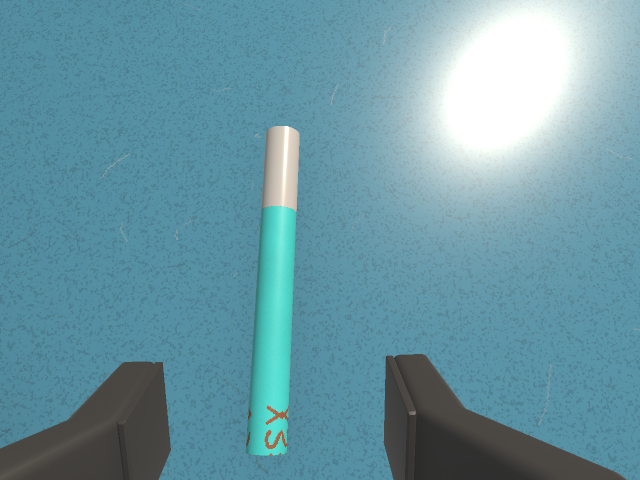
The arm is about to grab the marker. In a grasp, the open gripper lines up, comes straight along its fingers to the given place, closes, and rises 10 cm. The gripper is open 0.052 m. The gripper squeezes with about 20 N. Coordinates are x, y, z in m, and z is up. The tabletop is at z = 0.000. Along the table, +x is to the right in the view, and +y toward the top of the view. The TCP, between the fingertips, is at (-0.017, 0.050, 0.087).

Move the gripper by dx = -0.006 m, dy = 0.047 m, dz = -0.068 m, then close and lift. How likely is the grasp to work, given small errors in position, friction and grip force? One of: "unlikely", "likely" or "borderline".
borderline

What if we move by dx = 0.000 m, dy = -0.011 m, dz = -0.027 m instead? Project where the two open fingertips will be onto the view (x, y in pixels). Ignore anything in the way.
(191, 440) and (370, 434)

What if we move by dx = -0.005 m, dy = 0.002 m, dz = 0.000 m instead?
(149, 396) and (365, 390)

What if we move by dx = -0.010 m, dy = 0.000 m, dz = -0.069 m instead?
(193, 397) and (329, 393)

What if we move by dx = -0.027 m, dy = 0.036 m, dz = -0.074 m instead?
(162, 305) and (288, 302)

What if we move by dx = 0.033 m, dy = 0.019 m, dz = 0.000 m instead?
(306, 325) and (508, 320)

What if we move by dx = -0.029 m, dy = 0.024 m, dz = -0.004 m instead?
(66, 308) and (267, 303)

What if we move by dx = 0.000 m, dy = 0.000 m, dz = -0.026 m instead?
(193, 401) and (369, 396)
